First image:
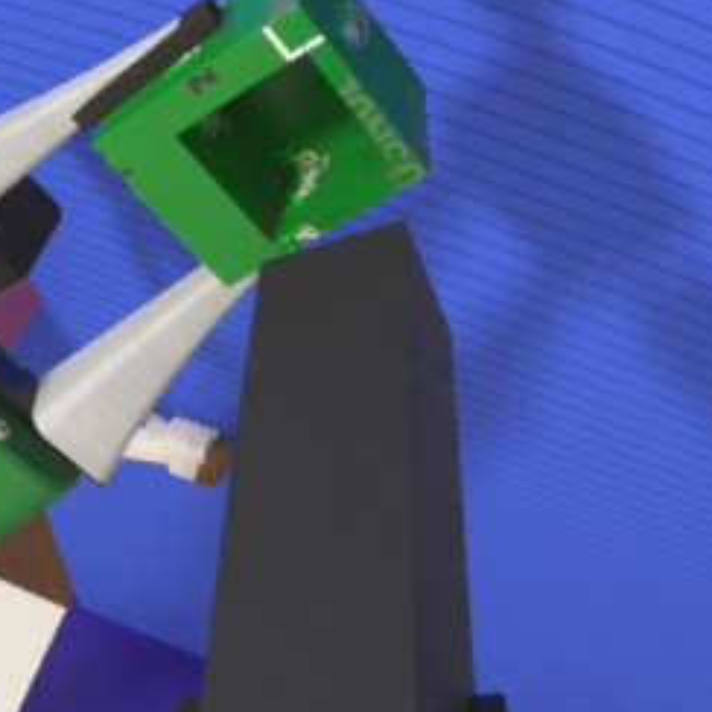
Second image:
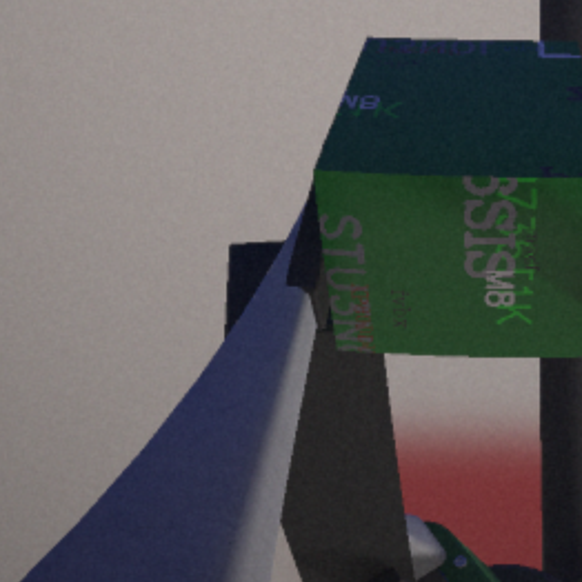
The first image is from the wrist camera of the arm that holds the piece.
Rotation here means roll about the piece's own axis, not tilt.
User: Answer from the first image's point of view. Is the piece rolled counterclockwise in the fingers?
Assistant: Yes

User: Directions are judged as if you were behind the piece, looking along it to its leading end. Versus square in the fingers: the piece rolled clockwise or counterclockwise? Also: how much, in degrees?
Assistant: 20° counterclockwise

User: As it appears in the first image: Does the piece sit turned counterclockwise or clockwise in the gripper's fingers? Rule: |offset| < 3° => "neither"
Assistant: Counterclockwise

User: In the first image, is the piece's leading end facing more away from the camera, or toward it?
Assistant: Away

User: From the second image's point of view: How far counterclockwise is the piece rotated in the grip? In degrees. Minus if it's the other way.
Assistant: -20
